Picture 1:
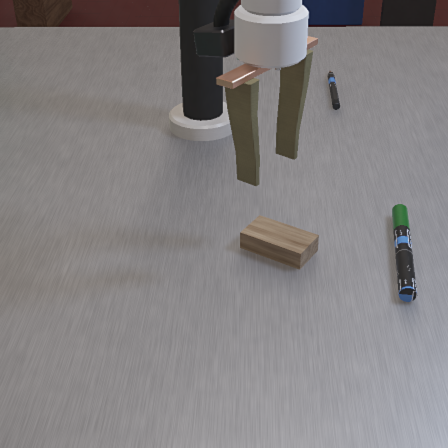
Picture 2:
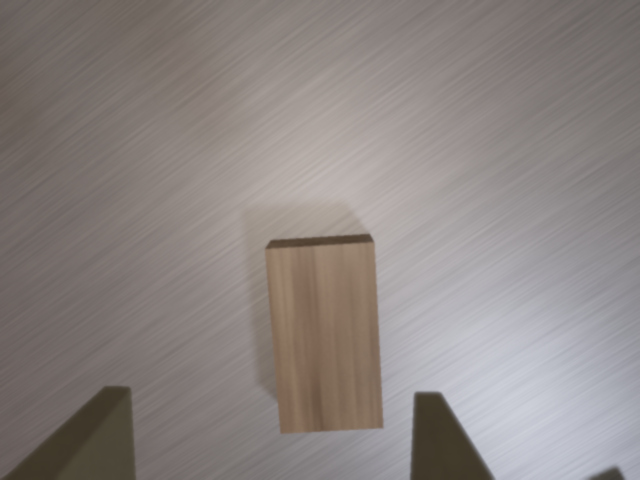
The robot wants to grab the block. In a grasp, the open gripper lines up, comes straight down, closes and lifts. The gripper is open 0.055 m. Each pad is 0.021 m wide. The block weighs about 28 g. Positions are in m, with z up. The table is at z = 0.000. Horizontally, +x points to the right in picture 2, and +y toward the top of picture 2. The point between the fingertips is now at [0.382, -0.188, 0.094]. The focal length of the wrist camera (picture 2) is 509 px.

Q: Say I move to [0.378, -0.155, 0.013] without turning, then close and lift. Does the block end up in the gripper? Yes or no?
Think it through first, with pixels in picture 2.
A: Open fingertips: [204, 219] and [364, 221]
Their height above the table: 0.013 m
Way in: a finger hits the block at [365, 253].
Answer: No
